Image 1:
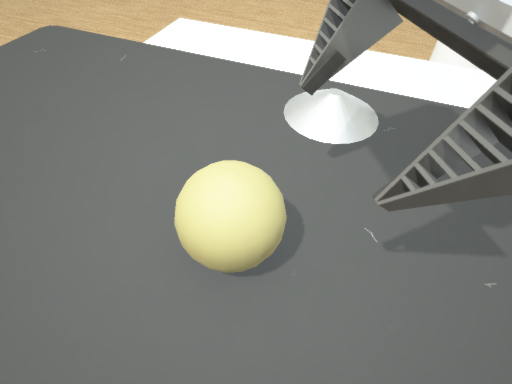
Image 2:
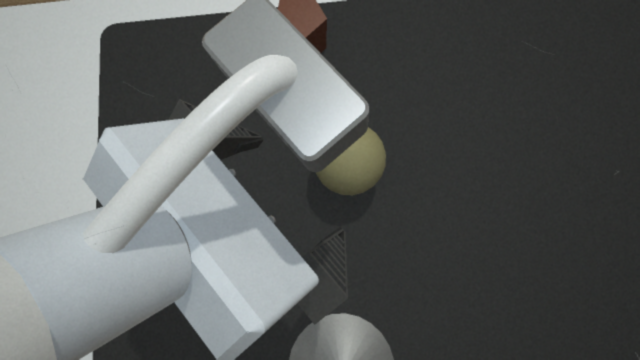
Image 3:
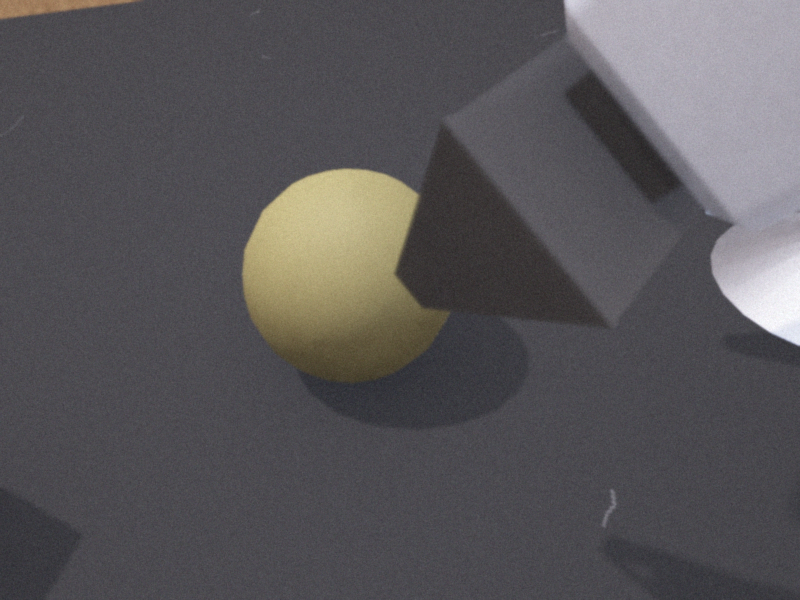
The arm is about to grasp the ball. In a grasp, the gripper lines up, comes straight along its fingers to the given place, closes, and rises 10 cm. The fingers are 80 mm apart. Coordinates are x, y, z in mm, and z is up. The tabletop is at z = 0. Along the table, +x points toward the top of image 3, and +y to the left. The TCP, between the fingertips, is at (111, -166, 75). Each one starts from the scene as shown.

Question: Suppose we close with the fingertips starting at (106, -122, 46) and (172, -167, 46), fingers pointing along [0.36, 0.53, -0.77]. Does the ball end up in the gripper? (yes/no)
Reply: no

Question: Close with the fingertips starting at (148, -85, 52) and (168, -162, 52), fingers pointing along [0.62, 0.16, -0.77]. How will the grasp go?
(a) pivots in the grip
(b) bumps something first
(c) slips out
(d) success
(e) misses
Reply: c

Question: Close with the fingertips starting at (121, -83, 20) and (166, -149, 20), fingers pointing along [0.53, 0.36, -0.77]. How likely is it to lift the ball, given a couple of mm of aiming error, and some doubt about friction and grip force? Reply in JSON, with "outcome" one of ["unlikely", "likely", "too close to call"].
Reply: {"outcome": "likely"}

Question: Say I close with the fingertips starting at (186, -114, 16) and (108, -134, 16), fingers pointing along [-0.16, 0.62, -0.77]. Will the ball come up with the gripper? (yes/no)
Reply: yes
